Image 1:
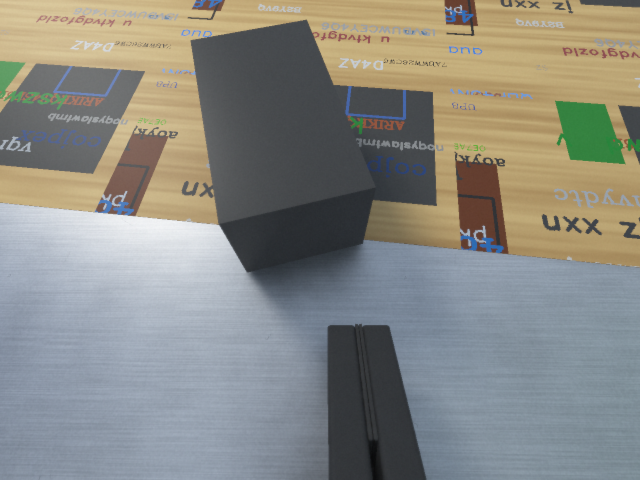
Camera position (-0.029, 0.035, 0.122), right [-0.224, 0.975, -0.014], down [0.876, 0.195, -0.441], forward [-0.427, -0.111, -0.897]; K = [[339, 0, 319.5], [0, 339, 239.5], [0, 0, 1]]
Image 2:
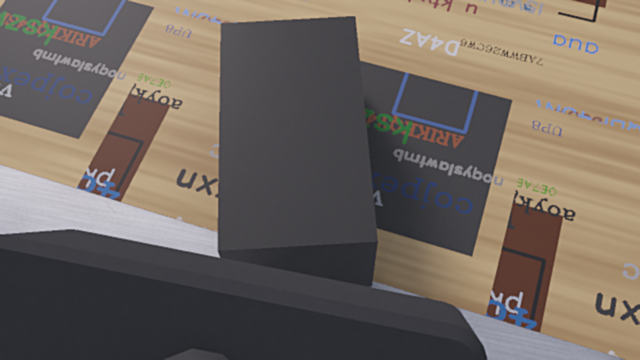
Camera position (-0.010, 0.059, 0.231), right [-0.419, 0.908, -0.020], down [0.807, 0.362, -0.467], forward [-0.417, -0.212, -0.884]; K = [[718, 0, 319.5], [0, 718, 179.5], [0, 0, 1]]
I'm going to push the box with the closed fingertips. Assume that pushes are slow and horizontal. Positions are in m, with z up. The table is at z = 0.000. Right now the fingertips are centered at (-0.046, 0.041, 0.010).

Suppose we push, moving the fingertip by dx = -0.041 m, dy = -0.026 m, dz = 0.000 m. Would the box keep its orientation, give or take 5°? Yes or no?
Yes

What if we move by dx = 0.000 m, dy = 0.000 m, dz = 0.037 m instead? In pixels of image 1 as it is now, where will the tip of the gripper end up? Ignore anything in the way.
(370, 327)

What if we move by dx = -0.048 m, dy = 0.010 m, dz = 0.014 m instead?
(415, 206)

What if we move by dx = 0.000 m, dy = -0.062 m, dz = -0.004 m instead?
(178, 312)

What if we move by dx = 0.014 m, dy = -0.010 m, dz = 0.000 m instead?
(315, 392)

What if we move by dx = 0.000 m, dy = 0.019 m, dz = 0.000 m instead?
(418, 366)

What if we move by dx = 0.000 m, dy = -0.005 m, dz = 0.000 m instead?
(339, 348)
